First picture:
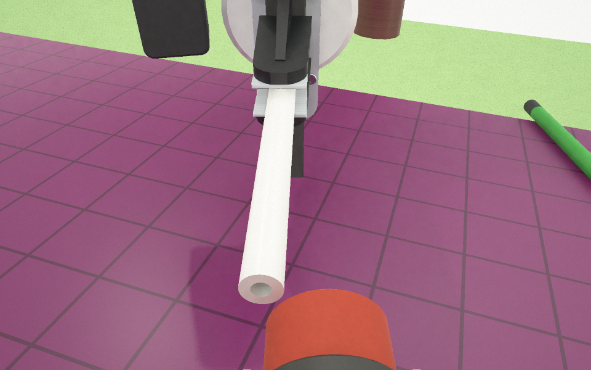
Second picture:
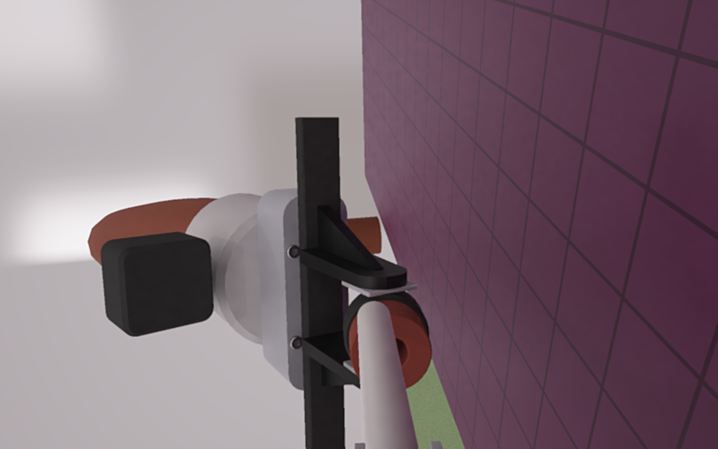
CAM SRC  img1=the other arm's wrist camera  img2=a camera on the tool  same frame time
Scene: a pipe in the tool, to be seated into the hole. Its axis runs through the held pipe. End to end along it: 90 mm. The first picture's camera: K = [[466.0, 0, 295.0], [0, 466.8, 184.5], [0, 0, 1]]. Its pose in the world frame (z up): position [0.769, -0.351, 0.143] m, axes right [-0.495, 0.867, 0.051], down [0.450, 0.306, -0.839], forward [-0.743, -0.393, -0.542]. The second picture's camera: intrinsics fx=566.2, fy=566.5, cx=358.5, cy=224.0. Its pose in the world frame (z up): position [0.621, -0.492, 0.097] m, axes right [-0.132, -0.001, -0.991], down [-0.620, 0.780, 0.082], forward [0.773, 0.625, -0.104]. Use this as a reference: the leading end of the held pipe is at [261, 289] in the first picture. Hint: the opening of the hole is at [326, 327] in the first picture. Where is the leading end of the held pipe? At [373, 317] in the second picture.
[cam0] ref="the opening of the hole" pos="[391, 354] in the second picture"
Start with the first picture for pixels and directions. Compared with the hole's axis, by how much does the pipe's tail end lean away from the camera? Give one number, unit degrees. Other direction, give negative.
-1.4
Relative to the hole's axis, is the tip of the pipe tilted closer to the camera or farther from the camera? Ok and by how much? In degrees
1.4 degrees farther
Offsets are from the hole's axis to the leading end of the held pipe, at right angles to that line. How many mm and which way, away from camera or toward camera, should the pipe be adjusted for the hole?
5 mm away from the camera.
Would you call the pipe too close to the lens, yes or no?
Yes
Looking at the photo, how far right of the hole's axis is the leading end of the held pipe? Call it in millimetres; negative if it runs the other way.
-12
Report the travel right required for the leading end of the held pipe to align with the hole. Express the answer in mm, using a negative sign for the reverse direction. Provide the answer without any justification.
+12
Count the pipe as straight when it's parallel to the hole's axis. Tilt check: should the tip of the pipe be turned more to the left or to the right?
right
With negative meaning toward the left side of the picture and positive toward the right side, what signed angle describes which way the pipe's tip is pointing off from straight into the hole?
-1.6°
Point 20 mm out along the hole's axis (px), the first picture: [321, 248]
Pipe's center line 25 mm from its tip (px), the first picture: [270, 200]
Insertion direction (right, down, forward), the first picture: [0.00, 0.60, -0.80]
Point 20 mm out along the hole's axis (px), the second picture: [399, 386]
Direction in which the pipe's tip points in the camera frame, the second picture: [-0.02, -0.18, 0.98]
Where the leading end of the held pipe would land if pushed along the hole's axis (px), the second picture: [372, 311]
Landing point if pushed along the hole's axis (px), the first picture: [259, 310]
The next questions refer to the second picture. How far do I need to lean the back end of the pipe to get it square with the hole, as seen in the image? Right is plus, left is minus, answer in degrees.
1.7°
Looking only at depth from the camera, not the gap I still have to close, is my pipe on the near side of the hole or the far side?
It's on the near side.
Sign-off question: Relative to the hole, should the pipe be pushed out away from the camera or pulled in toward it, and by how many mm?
Out away from the camera, 13 mm
